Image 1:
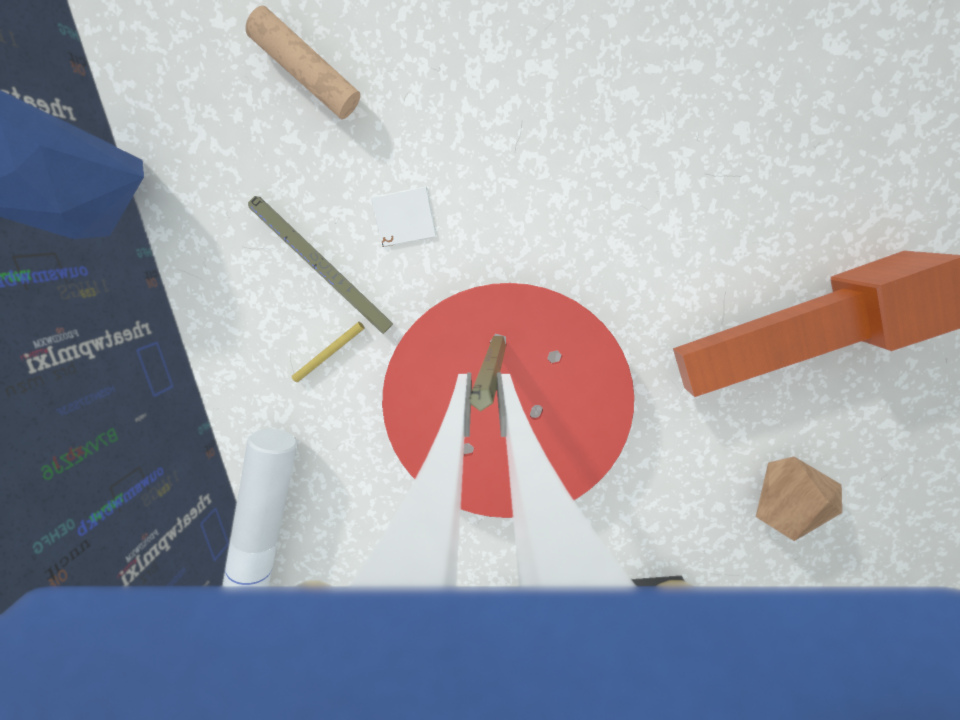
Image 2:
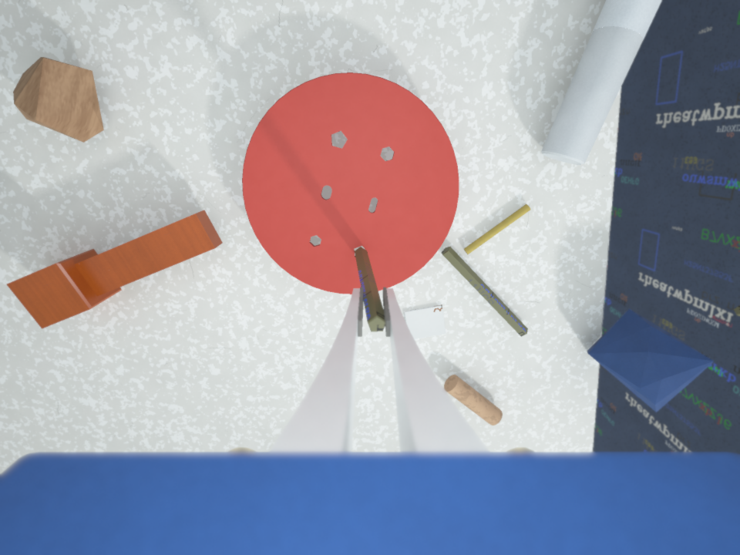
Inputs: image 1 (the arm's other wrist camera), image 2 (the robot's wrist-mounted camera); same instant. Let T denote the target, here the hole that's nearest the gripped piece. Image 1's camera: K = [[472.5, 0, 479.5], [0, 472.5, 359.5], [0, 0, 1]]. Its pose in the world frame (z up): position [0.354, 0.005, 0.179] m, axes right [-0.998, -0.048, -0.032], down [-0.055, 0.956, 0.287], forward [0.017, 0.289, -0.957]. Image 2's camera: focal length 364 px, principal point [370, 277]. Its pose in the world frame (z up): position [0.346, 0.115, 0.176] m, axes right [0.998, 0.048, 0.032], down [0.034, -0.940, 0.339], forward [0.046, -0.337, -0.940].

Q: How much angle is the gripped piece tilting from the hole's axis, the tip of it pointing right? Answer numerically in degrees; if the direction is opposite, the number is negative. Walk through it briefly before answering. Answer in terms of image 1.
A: Tip at [498, 342]
50 mm back along its center line: [489, 371]
If it were straight, that would be at [498, 379]
The difference has a component of 9.8 px left
At about 2.94 px/mm, that's 9.8 / 2.94 = 3.3 mm
Its back end leans asin(3.3 / 50) = 4° that way, so its tip points right
So: 4

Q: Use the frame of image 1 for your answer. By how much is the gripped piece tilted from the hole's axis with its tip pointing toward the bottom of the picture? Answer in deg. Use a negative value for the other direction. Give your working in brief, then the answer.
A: Tip at [498, 342]
50 mm back along its center line: [489, 371]
If it were straight, that would be at [498, 379]
The difference has a component of 7.9 px toward the top of the picture
At about 2.78 px/mm, that's 7.9 / 2.78 = 2.8 mm
Its back end leans asin(2.8 / 50) = 3° that way, so its tip points toward the bottom of the picture
So: 3

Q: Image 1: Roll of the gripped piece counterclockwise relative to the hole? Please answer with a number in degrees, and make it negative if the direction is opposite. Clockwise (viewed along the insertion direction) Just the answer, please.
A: 15

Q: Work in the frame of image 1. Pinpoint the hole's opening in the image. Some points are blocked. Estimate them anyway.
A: [498, 342]

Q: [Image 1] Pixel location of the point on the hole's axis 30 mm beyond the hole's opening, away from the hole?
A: [499, 361]

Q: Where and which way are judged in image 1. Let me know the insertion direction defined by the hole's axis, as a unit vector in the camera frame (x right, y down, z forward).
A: [0.03, -0.29, 0.96]

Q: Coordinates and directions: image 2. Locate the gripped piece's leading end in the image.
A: [360, 252]

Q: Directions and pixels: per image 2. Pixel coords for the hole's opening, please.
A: [360, 252]

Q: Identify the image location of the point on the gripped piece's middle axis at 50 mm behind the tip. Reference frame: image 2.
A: [369, 289]

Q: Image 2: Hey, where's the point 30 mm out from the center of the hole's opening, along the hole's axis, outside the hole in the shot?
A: [360, 269]

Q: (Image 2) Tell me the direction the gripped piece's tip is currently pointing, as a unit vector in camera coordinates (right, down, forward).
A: [-0.10, -0.39, 0.92]

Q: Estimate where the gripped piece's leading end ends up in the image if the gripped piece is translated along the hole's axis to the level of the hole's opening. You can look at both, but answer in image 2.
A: [360, 252]

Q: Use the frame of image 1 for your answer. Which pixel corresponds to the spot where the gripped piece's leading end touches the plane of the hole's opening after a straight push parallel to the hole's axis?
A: [498, 342]
